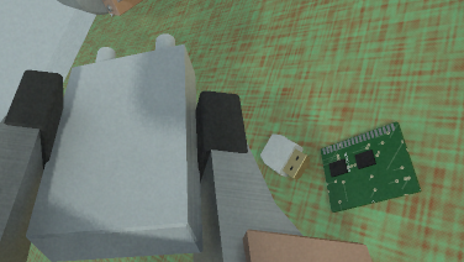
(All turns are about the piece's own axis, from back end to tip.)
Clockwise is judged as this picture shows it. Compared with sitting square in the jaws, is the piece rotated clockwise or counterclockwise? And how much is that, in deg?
24° counterclockwise
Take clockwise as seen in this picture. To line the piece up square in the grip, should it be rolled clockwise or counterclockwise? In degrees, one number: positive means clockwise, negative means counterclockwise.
24
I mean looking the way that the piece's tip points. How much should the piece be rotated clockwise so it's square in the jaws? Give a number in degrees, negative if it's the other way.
24
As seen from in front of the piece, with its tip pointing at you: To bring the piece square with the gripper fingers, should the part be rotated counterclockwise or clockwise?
counterclockwise
